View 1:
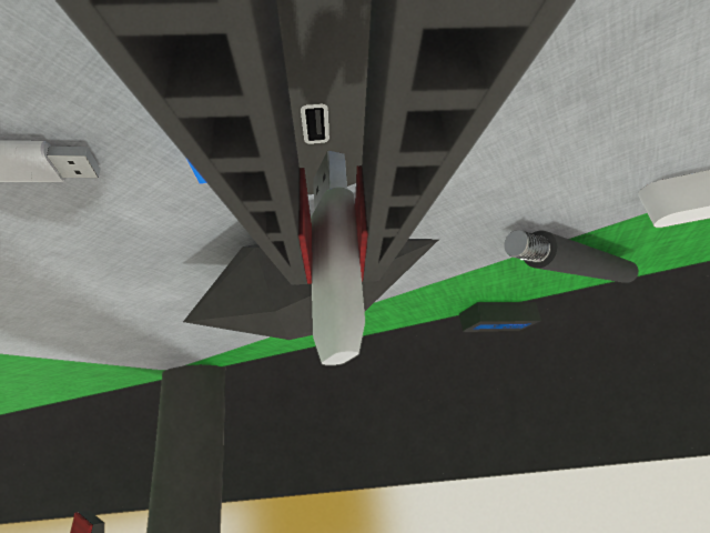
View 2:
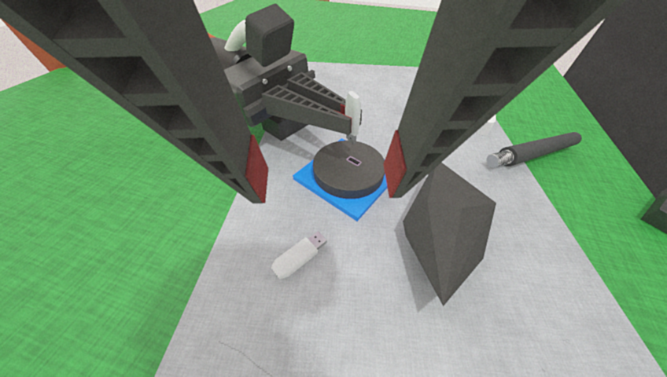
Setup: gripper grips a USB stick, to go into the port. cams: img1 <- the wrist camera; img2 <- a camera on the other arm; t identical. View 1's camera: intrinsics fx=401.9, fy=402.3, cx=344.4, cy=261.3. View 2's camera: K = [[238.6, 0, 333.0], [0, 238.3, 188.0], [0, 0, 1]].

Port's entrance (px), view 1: (315, 124)
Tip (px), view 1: (328, 166)
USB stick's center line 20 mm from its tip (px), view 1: (332, 236)
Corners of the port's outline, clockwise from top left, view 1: (304, 108), (323, 107), (325, 139), (308, 141)
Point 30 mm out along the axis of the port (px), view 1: (325, 211)
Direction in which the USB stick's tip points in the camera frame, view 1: [-0.06, -0.90, 0.43]
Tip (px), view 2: (350, 140)
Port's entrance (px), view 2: (353, 161)
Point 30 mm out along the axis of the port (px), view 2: (356, 137)
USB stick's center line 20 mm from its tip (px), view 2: (352, 123)
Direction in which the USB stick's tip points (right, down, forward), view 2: [0.01, 0.63, 0.78]
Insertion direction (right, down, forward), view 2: [-0.02, 0.66, 0.75]
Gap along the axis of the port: 21.3 mm
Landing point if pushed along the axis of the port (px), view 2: (349, 157)
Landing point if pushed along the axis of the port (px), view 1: (320, 105)
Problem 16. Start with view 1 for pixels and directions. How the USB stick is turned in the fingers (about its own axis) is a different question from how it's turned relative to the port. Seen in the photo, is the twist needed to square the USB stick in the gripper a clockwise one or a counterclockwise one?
It's a counterclockwise twist.
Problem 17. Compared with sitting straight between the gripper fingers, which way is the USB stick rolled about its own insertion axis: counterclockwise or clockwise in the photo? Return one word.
clockwise
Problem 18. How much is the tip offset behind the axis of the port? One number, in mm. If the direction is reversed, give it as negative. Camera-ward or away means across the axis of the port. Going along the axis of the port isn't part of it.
-7.1
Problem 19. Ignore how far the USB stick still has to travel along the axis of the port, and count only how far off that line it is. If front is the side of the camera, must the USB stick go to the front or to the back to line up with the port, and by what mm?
To the back, 7.1 mm.
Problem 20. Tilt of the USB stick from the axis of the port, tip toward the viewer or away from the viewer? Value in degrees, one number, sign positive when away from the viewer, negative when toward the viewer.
0
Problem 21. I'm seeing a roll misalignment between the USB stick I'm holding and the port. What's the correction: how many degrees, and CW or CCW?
21° CCW
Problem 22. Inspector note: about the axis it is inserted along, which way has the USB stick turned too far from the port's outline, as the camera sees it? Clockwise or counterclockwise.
clockwise
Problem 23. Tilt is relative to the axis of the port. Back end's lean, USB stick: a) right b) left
b
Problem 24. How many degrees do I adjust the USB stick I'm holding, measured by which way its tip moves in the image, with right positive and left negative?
-3°
